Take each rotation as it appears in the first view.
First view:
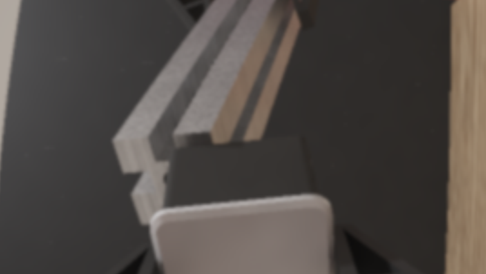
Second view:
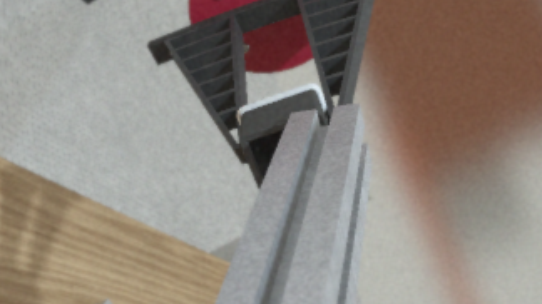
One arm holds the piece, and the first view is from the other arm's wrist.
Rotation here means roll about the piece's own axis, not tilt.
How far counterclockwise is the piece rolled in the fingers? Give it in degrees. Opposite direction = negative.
-9
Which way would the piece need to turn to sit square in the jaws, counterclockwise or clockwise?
Counterclockwise
